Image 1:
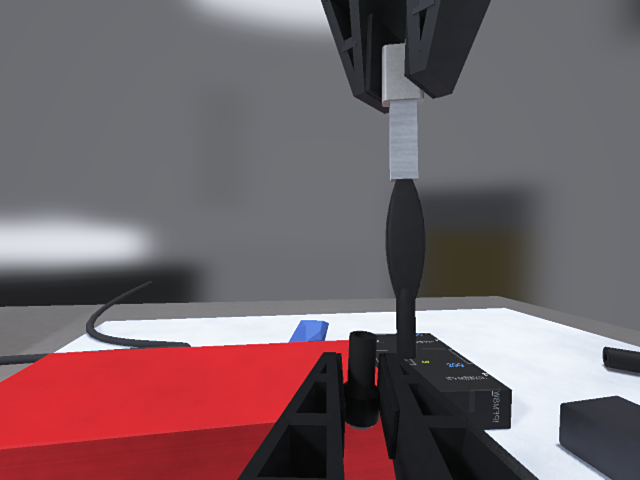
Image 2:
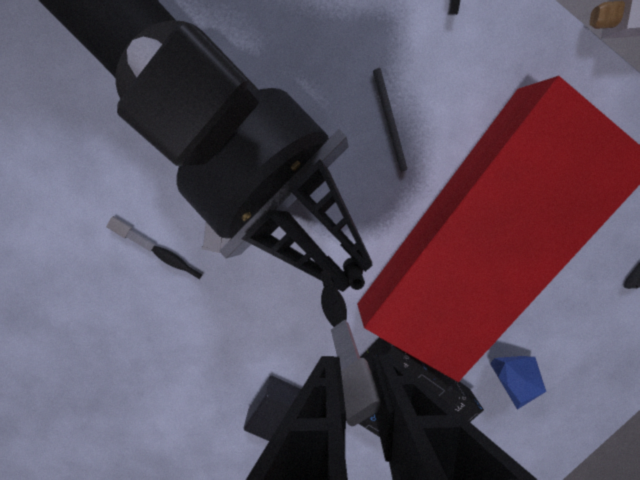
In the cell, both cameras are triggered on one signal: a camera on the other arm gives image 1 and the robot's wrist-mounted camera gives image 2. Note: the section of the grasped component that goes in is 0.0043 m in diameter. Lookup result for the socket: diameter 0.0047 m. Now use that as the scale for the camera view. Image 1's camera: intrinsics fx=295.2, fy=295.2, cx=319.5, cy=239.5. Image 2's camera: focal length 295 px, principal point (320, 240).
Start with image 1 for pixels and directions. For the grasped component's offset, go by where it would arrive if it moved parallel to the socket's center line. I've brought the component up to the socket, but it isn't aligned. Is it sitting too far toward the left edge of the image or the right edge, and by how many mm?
The right edge, 10.6 mm
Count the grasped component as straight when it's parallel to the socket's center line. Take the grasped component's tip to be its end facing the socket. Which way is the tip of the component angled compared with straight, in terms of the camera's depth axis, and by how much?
Toward the camera, 7°
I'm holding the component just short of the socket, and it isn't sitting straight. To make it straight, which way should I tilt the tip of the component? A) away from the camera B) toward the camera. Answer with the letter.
A
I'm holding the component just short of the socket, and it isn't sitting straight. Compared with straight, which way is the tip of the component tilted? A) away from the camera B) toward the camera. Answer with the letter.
B
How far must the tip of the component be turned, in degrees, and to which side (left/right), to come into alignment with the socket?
3 degrees, left
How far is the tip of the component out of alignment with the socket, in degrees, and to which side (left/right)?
3 degrees, right
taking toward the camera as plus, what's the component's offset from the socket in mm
+12.8 mm
